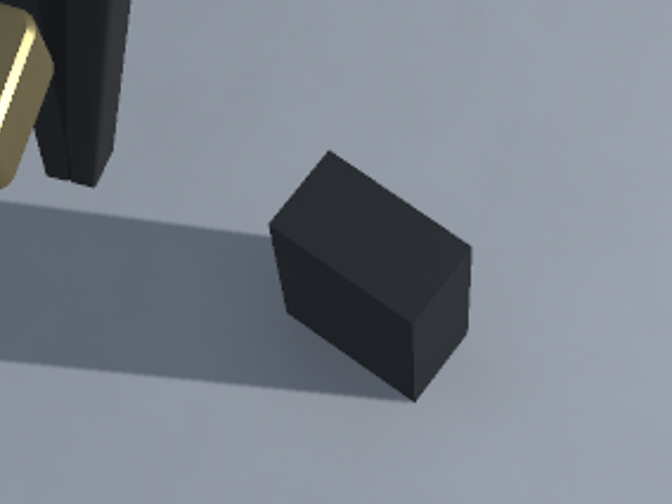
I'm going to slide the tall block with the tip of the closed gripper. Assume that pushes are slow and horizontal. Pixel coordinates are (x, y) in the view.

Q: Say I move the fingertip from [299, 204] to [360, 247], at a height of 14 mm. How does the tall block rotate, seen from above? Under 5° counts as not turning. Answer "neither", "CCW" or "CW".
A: CW
